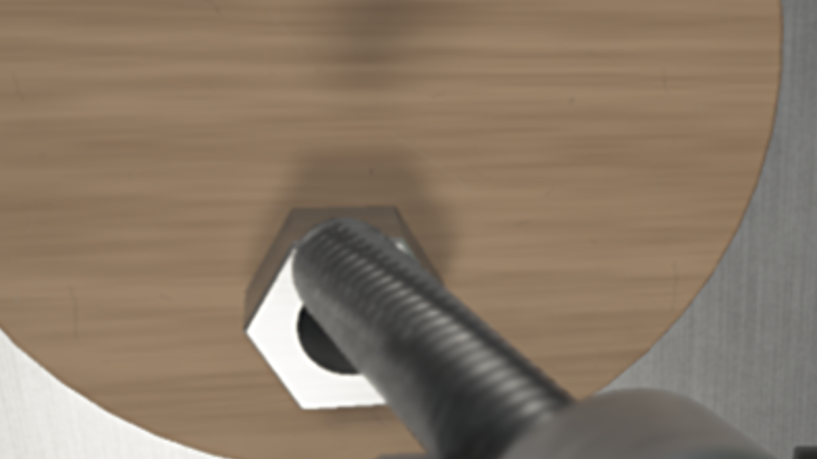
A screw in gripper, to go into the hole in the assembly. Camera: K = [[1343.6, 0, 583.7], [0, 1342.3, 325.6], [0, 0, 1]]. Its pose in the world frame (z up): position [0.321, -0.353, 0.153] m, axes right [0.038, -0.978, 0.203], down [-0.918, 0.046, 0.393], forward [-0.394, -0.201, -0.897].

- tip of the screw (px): (340, 266)
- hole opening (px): (351, 327)
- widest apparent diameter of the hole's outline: 111 px
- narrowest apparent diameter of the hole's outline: 99 px
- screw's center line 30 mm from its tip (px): (486, 414)
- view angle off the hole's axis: 23°
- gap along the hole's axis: 12 mm
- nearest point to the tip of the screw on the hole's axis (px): (358, 385)
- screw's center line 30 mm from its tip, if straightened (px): (362, 458)
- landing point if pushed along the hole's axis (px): (335, 216)
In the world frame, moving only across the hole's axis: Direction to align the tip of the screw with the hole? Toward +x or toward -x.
-x
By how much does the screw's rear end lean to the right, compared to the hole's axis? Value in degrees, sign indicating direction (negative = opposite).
14
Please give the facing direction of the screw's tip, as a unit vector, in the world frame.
[-0.06, 0.23, -0.97]
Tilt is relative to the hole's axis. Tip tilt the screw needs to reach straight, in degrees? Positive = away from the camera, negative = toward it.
-2°
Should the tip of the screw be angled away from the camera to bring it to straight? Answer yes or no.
no
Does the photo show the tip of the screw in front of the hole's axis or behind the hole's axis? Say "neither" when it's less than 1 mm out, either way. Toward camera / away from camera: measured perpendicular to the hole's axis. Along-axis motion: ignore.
in front
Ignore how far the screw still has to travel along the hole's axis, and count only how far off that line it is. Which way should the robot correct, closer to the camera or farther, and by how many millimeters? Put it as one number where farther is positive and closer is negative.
+10 mm
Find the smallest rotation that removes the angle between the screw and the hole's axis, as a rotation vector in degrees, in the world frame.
[-13, -3, 0]
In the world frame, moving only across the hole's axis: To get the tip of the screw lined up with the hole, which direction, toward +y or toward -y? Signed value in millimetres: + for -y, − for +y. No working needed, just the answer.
1
